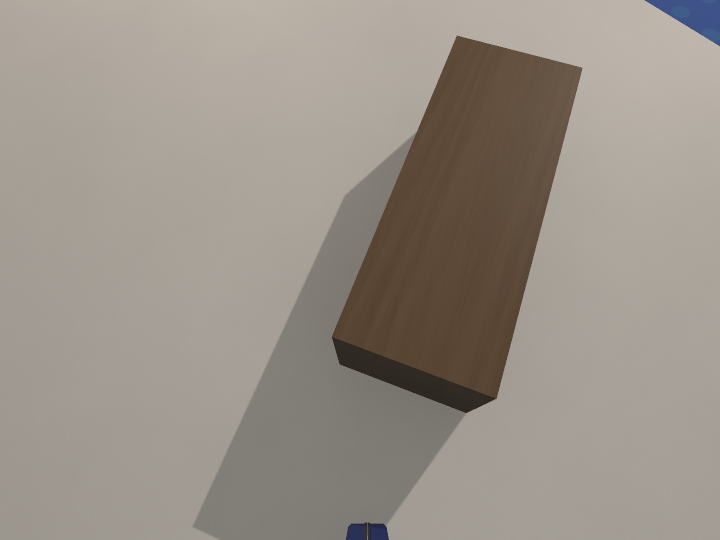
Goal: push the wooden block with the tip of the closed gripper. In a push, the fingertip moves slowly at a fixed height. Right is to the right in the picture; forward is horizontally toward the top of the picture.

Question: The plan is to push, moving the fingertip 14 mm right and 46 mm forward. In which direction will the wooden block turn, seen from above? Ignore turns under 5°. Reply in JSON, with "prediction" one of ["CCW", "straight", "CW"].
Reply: {"prediction": "straight"}
